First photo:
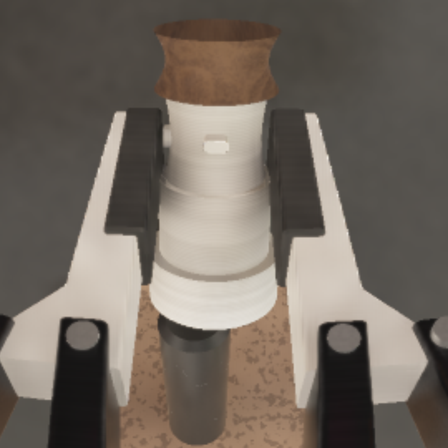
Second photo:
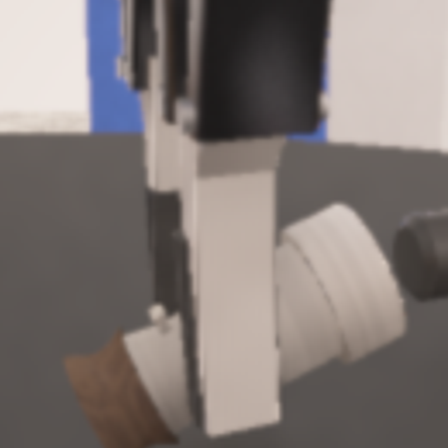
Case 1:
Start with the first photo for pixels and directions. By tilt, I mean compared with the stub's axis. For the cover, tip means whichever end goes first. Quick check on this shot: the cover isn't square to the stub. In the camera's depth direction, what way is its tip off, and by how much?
Toward the camera, 20°
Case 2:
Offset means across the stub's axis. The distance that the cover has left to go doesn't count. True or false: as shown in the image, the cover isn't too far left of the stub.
True
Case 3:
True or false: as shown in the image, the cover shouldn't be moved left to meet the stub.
False
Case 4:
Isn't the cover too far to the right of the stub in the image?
Yes
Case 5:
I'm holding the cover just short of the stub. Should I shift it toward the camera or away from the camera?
I should shift it toward the camera.
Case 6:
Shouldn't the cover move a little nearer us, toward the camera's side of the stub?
Yes
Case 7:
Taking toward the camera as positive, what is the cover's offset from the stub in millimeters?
-2.7 mm
